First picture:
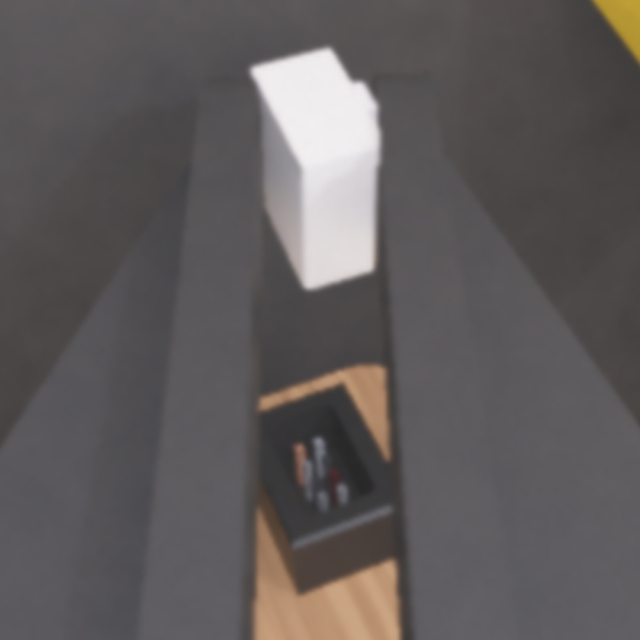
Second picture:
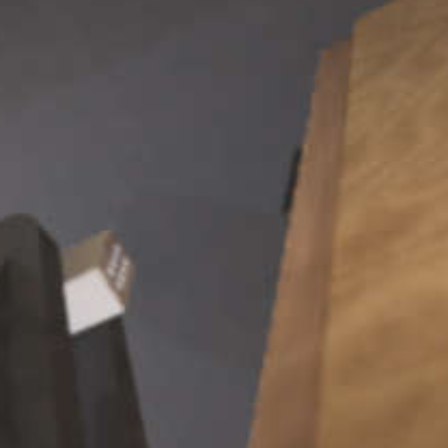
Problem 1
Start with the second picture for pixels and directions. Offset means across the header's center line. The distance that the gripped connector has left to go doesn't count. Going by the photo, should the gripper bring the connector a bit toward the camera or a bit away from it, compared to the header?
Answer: A bit toward the camera, 2 mm.

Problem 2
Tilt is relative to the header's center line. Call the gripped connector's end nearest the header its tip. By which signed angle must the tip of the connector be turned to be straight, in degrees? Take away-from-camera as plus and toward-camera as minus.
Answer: -7°

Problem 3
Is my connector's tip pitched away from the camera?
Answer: Yes.

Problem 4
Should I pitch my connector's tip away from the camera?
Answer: No.

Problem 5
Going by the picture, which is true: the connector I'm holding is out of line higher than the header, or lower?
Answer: higher

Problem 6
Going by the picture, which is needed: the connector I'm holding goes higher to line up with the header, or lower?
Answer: lower
